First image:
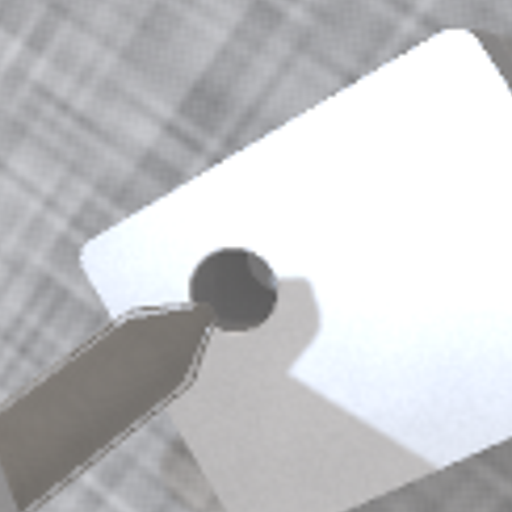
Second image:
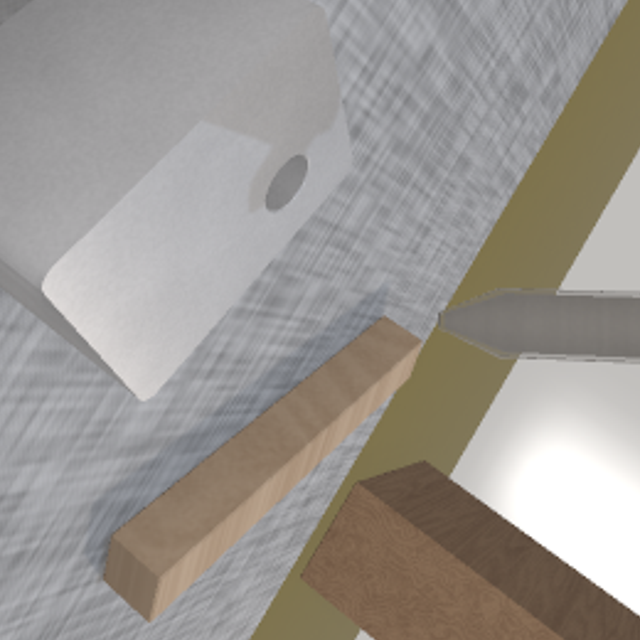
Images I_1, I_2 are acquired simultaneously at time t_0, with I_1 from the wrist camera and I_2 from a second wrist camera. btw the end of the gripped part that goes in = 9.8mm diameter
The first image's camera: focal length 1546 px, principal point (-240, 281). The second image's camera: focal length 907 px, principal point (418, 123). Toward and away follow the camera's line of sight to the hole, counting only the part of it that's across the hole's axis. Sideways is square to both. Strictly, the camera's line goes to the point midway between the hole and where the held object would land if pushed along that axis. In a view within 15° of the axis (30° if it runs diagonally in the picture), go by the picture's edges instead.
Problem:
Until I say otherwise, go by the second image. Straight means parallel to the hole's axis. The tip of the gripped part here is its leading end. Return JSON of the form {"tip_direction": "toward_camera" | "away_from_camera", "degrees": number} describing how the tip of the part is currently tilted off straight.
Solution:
{"tip_direction": "toward_camera", "degrees": 5}
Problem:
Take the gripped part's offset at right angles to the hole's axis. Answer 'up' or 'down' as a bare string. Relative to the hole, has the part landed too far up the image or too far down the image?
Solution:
down
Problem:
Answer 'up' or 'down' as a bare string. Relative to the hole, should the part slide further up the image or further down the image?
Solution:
up
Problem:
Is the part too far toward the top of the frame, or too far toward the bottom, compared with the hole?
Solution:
Too far toward the bottom
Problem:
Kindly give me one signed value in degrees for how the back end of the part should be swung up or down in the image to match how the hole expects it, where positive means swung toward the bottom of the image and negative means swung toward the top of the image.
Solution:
+30°
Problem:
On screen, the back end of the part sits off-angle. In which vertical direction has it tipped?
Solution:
Up
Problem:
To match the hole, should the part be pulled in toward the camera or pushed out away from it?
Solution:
Pushed out
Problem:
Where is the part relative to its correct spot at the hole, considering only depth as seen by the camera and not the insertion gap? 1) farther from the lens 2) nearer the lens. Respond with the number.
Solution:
2
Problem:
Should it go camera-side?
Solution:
No.
